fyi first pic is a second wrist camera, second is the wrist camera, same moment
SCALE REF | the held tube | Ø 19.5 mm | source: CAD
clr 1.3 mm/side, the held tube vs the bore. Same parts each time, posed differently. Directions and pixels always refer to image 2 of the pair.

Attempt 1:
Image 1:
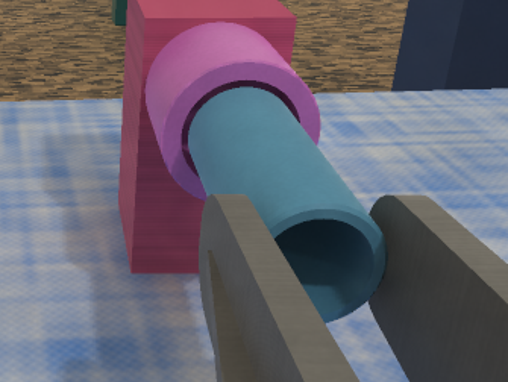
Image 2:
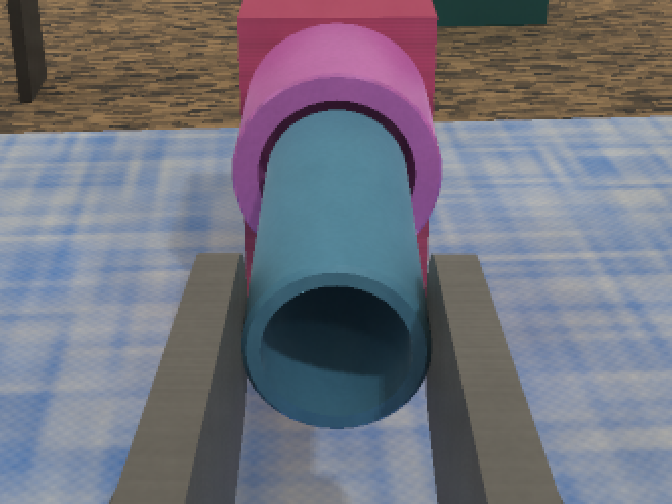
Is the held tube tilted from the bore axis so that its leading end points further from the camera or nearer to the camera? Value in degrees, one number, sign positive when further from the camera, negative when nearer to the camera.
0
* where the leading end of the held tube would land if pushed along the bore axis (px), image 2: (336, 175)

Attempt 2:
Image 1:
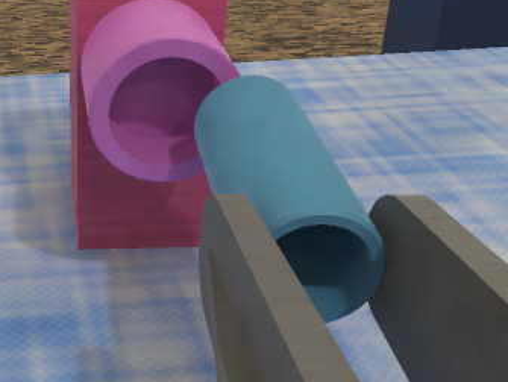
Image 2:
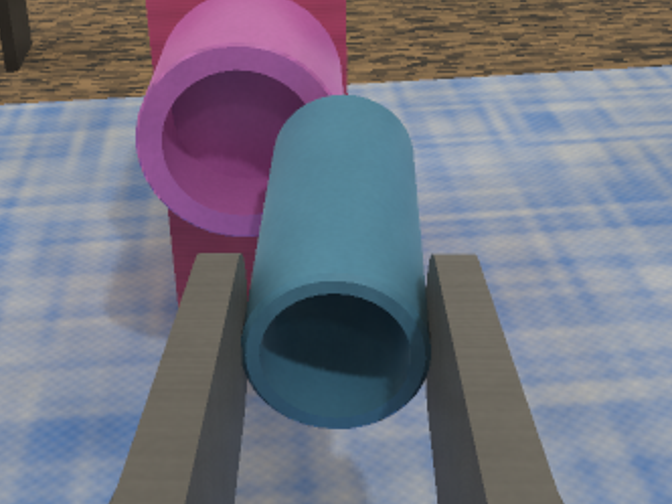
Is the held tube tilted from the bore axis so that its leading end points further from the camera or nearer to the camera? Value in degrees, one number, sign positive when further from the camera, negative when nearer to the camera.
-2
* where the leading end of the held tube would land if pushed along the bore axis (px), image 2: (343, 153)

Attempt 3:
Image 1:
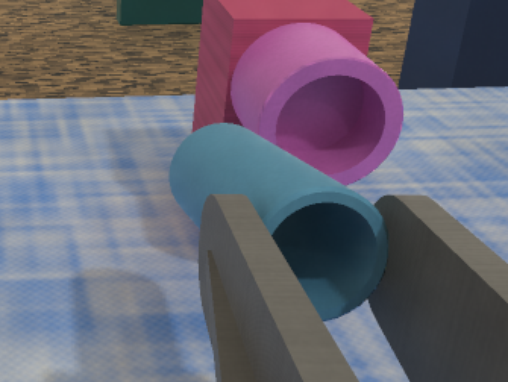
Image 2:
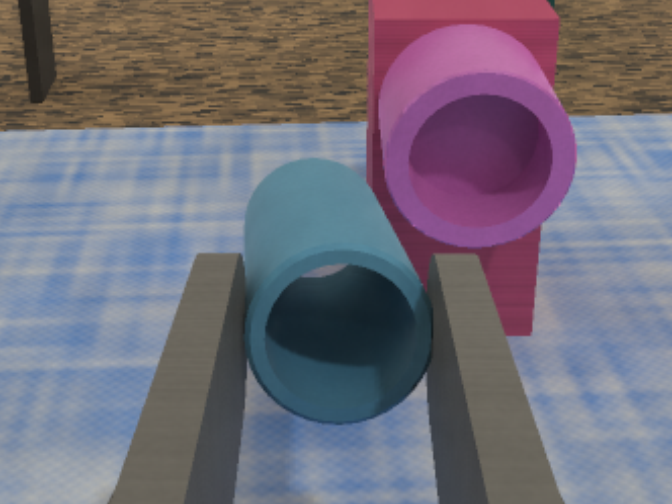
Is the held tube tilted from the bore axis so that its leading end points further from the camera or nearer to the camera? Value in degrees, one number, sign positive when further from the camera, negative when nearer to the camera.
+10
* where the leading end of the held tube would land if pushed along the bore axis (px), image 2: (315, 179)
